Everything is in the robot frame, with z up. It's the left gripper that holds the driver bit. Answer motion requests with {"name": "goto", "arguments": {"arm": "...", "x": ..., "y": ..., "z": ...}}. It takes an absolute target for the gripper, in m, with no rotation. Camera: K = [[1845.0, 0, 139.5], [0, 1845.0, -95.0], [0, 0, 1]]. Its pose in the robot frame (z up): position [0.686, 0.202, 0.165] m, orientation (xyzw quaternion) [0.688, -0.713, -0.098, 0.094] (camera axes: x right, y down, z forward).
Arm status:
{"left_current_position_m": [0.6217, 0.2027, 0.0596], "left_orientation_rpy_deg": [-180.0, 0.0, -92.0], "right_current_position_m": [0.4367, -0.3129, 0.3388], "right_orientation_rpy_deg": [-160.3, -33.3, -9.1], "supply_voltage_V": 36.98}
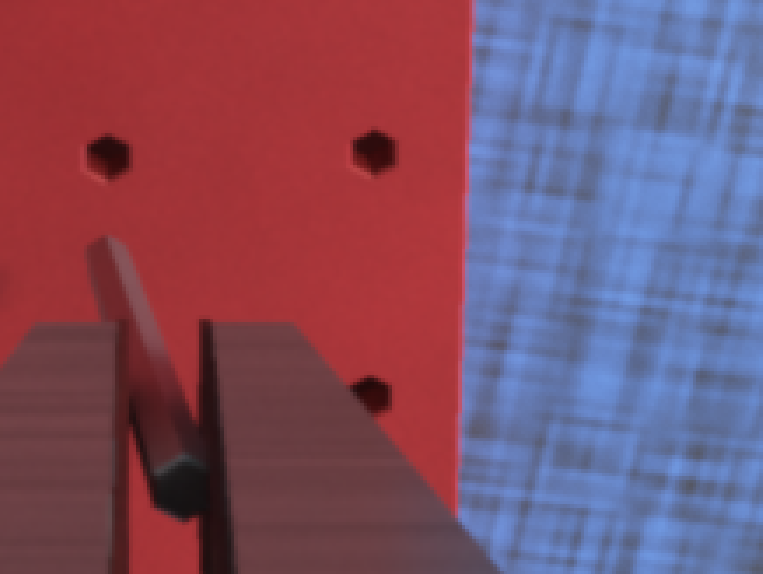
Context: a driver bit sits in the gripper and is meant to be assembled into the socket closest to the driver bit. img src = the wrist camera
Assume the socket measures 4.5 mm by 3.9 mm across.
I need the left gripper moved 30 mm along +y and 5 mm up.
{"name": "goto", "arguments": {"arm": "left", "x": 0.6217, "y": 0.2327, "z": 0.0646}}
